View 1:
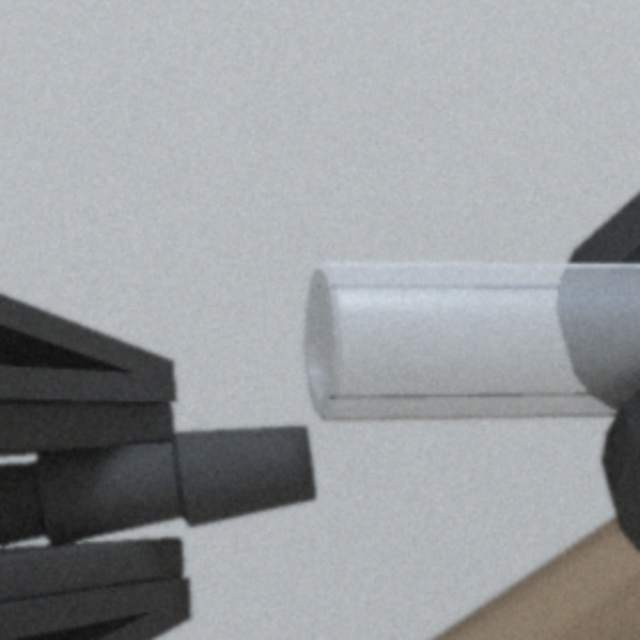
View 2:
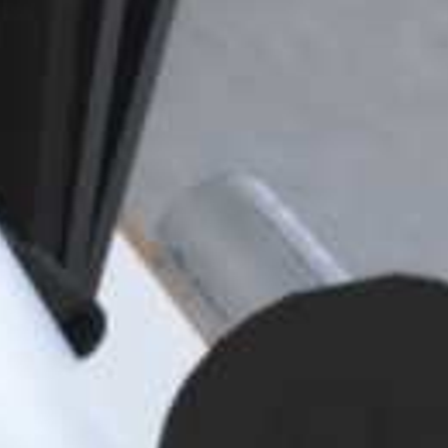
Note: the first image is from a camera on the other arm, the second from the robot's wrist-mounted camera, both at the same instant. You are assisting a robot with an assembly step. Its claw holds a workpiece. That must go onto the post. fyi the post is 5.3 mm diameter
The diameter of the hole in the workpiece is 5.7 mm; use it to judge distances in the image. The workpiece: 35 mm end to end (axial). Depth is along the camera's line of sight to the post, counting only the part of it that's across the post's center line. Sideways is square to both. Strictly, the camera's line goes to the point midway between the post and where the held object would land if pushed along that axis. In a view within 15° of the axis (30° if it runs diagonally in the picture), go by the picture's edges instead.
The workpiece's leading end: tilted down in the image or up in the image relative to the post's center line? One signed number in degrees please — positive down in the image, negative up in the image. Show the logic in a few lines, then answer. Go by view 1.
Leading end at (318, 342)
10 mm back along its center line: (508, 341)
If it were straight, that would be at (514, 316)
The difference has a component of 22.8 px down in the image
At about 19.55 px/mm, that's 22.8 / 19.55 = 1.2 mm
Its back end leans asin(1.2 / 10) = 7° that way, so its leading end points up in the image
Answer: -7
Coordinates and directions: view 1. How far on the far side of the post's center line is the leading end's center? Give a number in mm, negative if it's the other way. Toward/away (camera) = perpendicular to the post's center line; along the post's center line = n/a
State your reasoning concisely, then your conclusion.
View 1: leading end at (318, 342), post at (311, 462)
View 2: leading end at (213, 230), post at (77, 332)
Let g be the gap along the axis, d the offset away from view 1's camera, and s the offset downward in view 1
s ≈ -6.2 mm
In view 1 it looks 1.2 mm out along the axis: 1.0 g - 0.03 d = 1.2
In view 2 it looks -9.8 mm across the axis (down is positive): 0.92 d + 0.4 s = -9.8
Solving: g = 1.0 mm, d = -8.0 mm
Answer: -8.0
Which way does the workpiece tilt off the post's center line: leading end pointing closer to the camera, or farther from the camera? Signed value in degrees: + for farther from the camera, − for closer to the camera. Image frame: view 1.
-10
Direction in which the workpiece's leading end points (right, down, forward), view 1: [-0.96, 0.02, -0.26]
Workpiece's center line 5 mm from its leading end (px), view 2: (250, 274)
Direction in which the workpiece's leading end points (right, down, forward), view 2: [-0.50, -0.52, 0.69]
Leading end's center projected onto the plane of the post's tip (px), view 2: (204, 224)
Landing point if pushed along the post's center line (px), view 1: (300, 344)
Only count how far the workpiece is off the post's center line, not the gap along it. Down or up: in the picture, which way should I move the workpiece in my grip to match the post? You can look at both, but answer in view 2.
down
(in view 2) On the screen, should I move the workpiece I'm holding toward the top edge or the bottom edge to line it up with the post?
bottom
